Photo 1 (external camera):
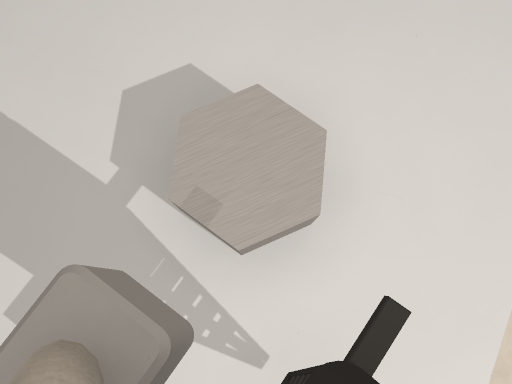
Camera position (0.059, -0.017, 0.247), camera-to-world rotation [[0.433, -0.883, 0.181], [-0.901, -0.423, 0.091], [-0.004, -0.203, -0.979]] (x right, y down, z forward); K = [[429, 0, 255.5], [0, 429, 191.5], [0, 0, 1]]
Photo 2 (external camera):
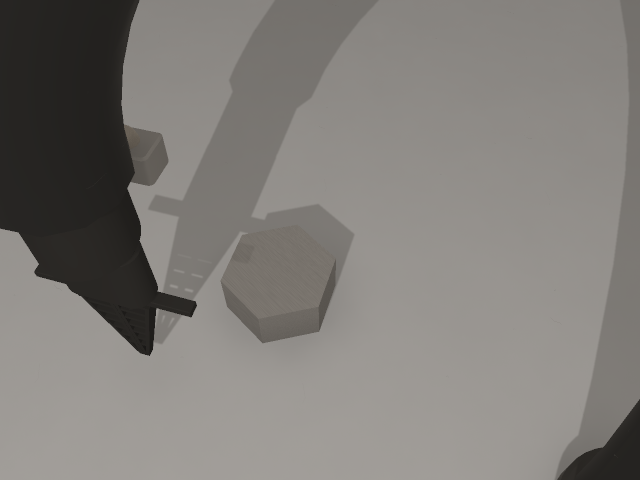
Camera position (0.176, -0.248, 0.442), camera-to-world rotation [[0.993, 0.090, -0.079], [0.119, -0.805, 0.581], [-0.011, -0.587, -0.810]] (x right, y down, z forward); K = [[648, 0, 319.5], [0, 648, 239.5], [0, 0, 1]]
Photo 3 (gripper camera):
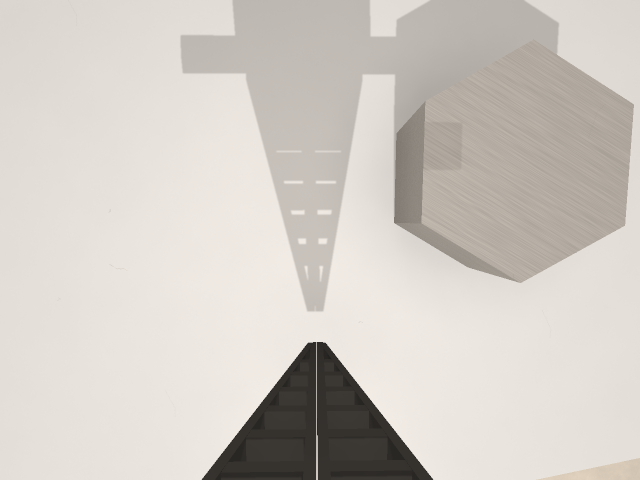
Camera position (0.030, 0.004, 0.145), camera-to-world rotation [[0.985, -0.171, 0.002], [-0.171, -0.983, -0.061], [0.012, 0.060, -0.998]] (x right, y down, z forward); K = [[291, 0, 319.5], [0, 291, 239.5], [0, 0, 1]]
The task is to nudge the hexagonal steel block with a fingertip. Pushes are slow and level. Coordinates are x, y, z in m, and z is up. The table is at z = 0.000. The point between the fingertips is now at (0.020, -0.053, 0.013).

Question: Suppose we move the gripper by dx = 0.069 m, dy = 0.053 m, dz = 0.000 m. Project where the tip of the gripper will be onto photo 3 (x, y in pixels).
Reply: (446, 209)

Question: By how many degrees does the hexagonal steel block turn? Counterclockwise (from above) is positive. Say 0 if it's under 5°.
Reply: 0
